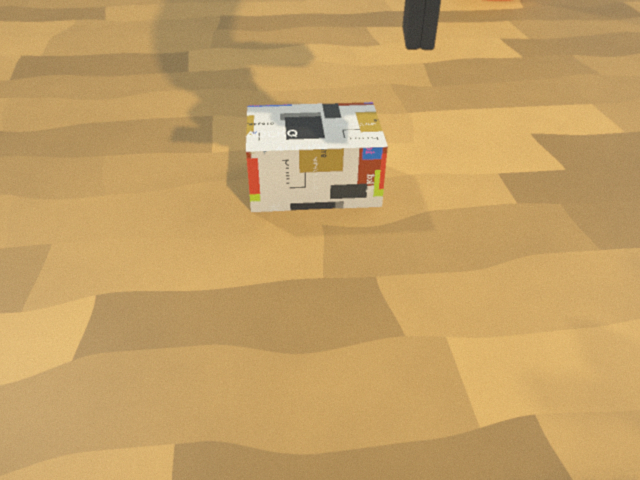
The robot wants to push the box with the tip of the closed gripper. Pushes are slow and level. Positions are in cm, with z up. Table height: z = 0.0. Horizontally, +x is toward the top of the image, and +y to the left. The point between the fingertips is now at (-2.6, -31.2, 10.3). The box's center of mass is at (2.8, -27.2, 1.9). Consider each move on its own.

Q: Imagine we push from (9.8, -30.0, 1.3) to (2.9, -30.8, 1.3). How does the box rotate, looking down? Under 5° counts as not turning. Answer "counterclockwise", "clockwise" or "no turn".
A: clockwise

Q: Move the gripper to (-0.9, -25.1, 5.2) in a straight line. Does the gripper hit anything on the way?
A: No

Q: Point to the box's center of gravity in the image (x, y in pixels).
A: (313, 155)

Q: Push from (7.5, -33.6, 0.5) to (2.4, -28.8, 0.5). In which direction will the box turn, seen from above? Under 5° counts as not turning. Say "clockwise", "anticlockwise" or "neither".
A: clockwise

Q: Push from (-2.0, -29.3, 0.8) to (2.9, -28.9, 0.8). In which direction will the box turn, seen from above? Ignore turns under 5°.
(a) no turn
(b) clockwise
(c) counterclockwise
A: c

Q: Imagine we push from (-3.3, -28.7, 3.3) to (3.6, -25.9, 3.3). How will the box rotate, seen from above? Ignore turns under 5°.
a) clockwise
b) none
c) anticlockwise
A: a
